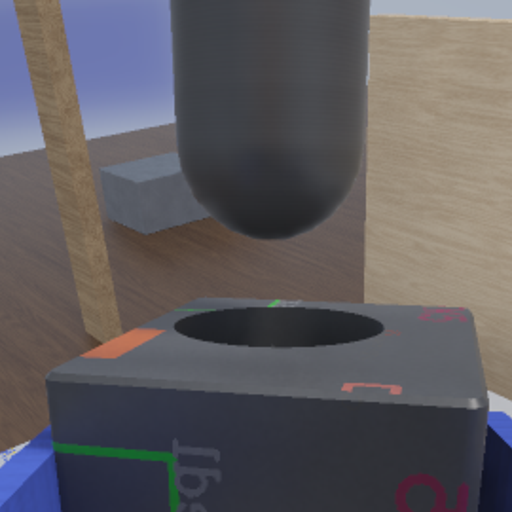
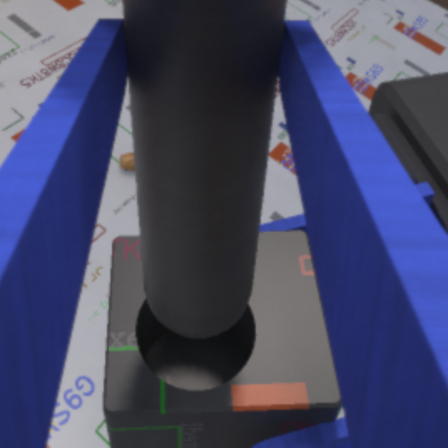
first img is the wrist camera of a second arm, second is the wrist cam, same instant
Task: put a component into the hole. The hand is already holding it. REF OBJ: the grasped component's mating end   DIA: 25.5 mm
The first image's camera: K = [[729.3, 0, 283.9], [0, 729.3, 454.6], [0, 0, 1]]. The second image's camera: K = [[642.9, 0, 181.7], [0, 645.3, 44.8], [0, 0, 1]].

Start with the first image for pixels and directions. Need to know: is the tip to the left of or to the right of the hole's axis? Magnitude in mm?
1.2 mm left
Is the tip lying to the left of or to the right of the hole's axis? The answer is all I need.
left
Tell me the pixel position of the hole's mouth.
[279, 324]
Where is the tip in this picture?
[270, 238]
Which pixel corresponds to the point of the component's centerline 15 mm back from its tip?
[270, 122]
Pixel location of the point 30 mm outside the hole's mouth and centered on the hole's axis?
[280, 100]
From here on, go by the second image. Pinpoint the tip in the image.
[197, 306]
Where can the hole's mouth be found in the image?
[195, 327]
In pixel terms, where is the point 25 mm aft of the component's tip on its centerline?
[198, 246]
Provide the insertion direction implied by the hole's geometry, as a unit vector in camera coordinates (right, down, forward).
[0.01, 0.78, 0.63]
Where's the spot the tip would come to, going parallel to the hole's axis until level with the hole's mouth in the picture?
[197, 331]
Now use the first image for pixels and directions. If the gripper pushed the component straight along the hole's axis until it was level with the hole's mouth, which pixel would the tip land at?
[270, 324]
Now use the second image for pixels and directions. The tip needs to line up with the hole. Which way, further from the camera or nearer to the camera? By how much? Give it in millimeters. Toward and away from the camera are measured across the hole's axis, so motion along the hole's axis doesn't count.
1.2 mm further
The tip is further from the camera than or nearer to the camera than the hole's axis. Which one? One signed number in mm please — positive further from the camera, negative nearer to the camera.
-1.2
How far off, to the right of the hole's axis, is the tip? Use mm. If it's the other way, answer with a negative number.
0.4
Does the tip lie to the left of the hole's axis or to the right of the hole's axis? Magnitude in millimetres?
0.4 mm right
